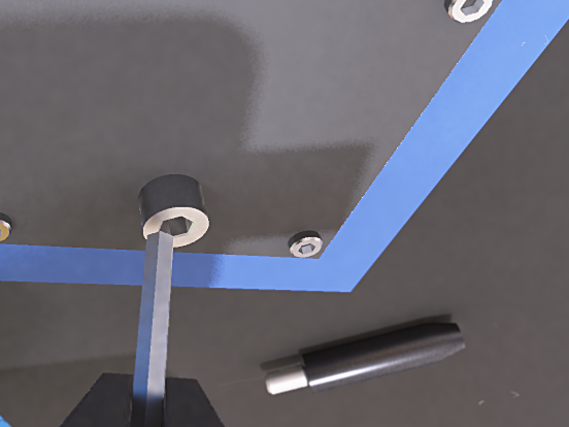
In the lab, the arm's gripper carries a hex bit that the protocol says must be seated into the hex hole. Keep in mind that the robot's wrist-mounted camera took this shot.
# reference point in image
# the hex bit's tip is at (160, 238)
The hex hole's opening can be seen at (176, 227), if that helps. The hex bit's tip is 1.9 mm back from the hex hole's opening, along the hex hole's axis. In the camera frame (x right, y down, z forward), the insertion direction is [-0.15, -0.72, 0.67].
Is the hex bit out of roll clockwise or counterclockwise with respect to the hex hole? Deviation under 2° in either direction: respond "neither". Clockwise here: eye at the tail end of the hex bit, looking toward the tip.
counterclockwise
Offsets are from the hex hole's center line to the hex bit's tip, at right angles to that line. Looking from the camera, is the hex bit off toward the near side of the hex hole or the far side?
Near side
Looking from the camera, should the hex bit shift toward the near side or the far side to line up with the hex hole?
Far side
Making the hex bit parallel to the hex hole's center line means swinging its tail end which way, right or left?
right
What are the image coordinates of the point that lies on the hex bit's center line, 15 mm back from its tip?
(152, 340)
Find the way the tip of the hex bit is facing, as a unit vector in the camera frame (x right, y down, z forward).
[0.04, -0.75, 0.66]
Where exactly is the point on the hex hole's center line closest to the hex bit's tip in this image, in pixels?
(178, 238)
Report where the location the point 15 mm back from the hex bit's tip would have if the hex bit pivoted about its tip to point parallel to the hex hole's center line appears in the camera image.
(176, 338)
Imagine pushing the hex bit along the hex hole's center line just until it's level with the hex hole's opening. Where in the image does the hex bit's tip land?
(158, 227)
